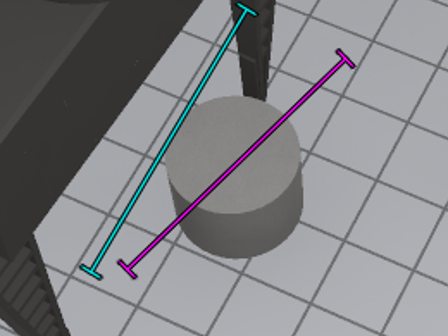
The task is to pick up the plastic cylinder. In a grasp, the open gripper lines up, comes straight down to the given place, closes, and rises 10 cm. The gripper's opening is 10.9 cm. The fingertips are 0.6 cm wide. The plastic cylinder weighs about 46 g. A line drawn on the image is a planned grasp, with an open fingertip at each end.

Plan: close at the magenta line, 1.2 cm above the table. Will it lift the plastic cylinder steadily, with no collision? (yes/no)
yes
